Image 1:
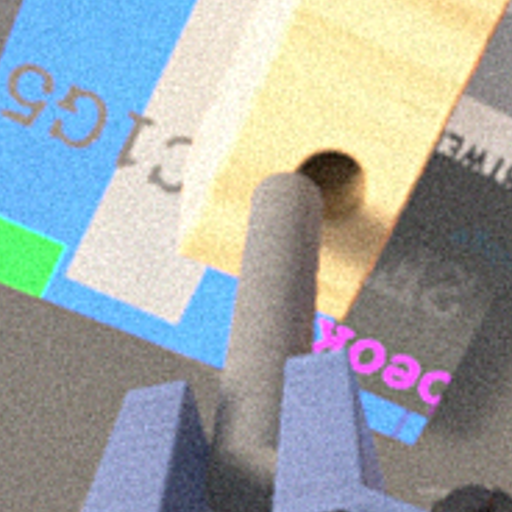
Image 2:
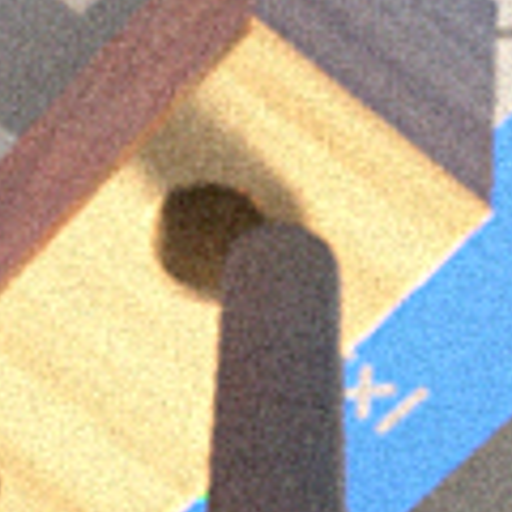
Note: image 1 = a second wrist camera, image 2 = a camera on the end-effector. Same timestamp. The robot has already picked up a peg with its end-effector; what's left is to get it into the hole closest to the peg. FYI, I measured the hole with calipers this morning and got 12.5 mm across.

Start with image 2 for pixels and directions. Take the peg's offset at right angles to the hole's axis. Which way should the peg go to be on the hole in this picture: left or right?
left
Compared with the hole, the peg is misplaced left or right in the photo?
Right
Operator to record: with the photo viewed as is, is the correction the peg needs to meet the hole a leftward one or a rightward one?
Leftward
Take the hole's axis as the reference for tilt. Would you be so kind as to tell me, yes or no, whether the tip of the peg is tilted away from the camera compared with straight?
Yes
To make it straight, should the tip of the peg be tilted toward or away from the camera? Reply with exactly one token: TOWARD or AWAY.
TOWARD
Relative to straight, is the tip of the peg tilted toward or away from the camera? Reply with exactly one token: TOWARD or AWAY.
AWAY
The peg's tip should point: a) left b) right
b
